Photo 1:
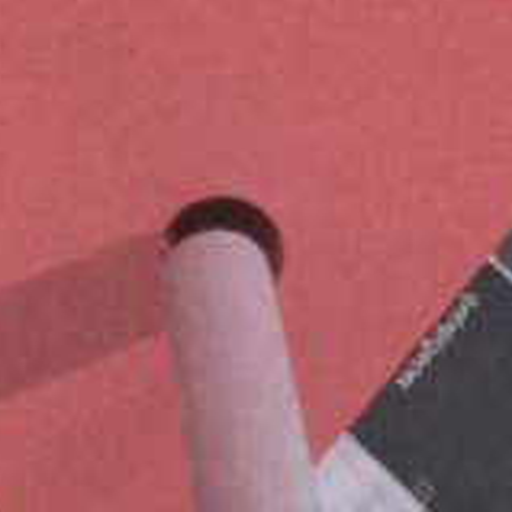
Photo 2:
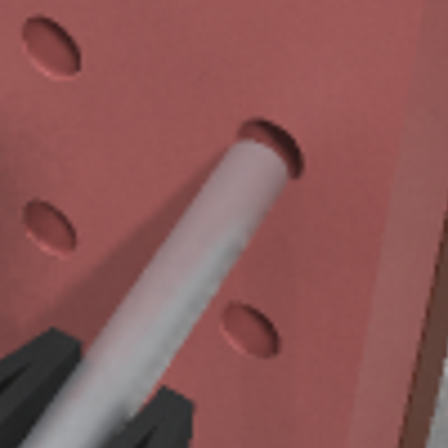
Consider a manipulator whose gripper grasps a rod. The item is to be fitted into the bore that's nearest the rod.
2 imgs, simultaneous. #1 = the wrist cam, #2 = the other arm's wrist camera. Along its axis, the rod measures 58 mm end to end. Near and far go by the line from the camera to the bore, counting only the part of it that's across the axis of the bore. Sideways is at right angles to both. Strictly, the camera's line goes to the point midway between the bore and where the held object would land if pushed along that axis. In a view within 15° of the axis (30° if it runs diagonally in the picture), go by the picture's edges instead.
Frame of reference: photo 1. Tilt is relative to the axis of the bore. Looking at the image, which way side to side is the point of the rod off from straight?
Left

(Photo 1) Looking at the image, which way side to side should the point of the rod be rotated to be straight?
Right

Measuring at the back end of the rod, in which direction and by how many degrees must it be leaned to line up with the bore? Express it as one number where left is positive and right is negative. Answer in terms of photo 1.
+6°

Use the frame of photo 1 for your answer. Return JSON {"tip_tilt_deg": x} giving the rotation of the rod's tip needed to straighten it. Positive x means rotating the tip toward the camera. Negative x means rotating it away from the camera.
{"tip_tilt_deg": -4}

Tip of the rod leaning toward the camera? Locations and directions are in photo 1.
Yes
